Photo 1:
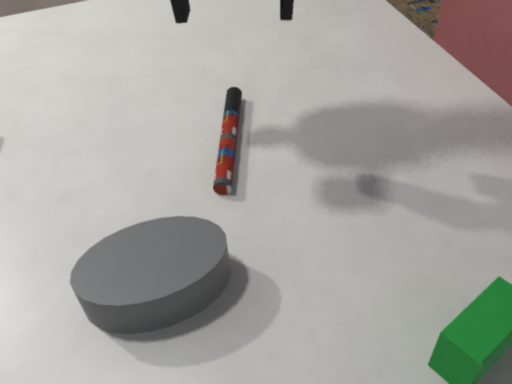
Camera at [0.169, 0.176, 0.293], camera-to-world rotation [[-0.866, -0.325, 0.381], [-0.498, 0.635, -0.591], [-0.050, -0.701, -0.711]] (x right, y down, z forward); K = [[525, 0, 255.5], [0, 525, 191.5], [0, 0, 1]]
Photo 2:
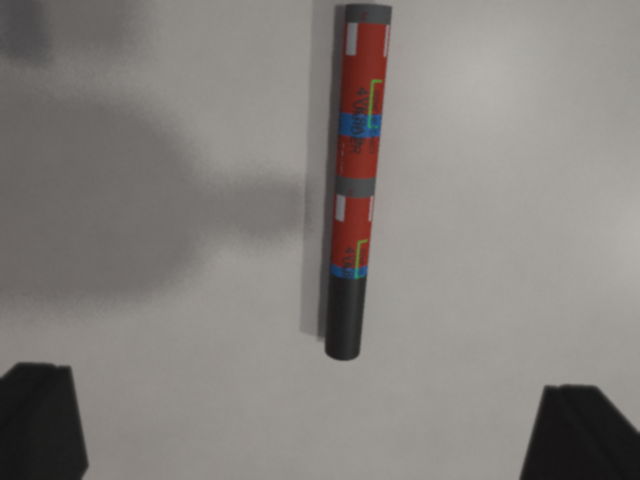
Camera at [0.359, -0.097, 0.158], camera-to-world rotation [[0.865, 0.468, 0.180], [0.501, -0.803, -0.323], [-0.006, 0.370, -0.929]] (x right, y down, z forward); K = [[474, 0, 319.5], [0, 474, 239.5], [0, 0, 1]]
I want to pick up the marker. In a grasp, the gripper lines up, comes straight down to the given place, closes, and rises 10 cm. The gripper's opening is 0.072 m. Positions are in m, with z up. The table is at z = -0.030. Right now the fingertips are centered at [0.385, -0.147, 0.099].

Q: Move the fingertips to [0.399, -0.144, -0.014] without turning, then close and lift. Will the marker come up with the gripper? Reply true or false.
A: false
